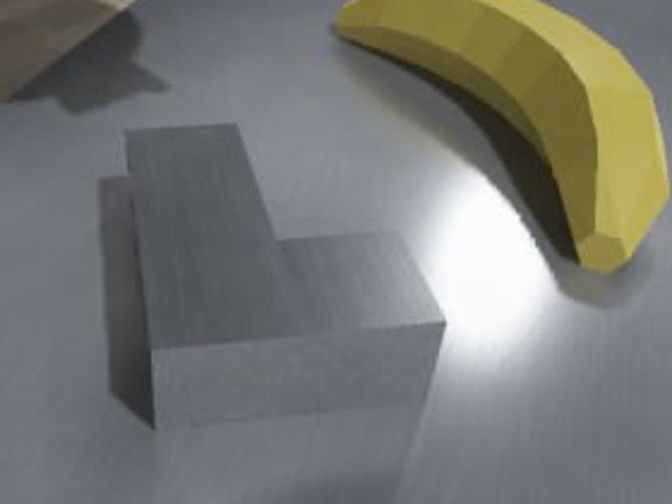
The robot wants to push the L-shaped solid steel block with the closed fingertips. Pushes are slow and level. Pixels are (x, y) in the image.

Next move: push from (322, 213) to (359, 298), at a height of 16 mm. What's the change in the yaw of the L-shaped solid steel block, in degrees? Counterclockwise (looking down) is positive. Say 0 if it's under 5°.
-24
